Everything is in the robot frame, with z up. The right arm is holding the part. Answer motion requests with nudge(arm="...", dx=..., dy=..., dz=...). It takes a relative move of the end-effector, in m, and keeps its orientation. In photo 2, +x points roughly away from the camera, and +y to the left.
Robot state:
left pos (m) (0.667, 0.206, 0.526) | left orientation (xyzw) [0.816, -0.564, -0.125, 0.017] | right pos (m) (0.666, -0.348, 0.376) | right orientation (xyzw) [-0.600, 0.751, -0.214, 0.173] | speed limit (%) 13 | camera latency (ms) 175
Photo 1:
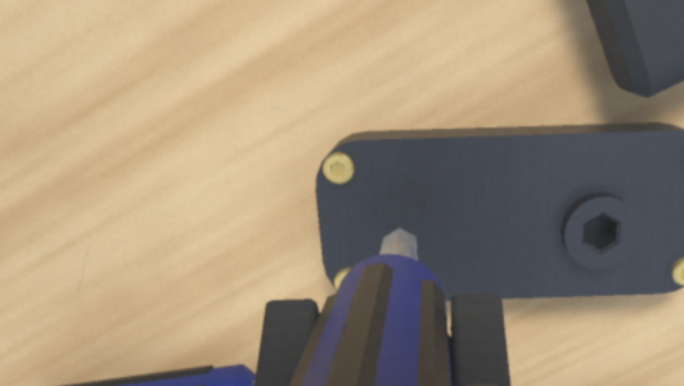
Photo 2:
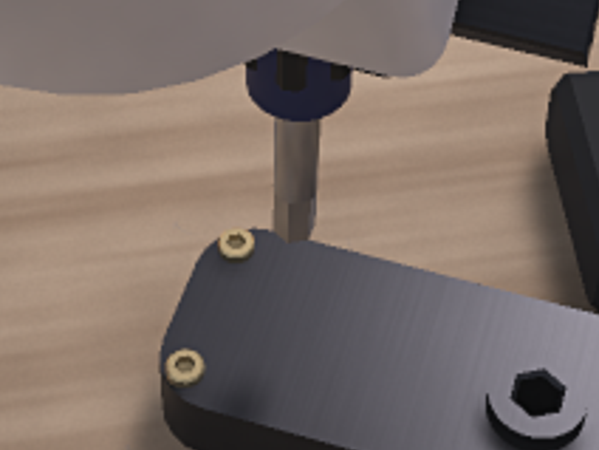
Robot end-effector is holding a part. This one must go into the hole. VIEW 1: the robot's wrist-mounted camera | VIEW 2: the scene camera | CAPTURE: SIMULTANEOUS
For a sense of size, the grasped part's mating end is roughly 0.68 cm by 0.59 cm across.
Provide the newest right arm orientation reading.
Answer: [-0.600, 0.751, -0.214, 0.173]
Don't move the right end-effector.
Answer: nudge(arm="right", dx=0.000, dy=0.000, dz=0.000)
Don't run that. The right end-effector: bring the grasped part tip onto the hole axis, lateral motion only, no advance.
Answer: nudge(arm="right", dx=-0.014, dy=-0.040, dz=0.000)
